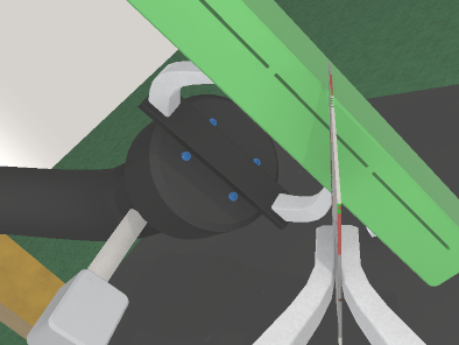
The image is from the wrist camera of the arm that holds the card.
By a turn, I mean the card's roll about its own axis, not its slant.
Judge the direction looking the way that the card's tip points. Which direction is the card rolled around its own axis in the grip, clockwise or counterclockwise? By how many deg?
0°

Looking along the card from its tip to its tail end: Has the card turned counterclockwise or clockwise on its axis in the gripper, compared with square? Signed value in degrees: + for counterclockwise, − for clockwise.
0
